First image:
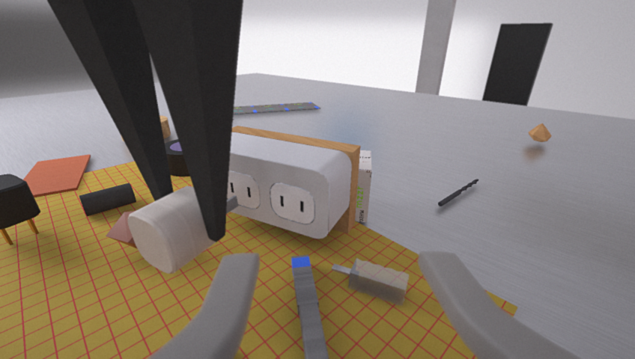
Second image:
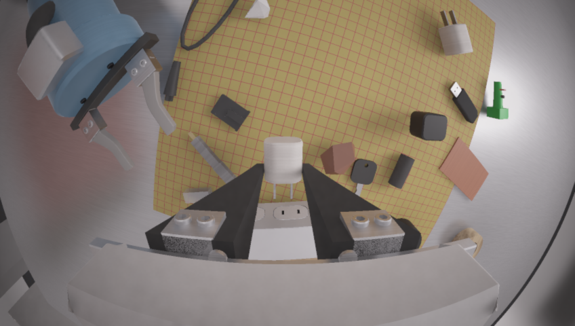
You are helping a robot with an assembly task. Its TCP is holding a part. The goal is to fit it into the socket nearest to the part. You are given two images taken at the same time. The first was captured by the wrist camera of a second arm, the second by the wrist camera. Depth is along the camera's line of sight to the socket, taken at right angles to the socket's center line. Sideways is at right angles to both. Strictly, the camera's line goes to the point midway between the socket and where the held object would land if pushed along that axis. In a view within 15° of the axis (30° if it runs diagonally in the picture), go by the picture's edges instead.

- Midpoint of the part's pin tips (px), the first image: (228, 197)
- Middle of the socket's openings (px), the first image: (240, 189)
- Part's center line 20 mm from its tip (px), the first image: (197, 215)
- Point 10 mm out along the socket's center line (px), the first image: (228, 197)
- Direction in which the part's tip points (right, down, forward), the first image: [0.50, -0.40, 0.77]
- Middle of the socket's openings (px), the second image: (290, 212)
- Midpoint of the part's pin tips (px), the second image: (282, 197)
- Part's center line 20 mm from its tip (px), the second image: (282, 172)
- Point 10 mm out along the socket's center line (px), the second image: (290, 201)
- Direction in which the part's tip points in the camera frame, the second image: [-0.01, 0.97, 0.25]
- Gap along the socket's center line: 15.8 mm
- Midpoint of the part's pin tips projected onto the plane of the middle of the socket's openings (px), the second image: (284, 215)
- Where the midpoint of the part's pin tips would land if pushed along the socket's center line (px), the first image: (246, 185)
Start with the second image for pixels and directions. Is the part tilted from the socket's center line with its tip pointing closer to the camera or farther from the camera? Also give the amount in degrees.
1° closer
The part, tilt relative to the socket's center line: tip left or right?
Left
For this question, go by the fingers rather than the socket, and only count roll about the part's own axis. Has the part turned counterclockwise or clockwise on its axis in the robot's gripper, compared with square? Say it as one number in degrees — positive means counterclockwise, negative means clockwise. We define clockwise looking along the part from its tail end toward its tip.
2
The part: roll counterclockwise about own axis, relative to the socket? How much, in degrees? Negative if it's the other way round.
2
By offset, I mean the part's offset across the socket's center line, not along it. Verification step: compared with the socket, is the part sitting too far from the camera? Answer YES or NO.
NO
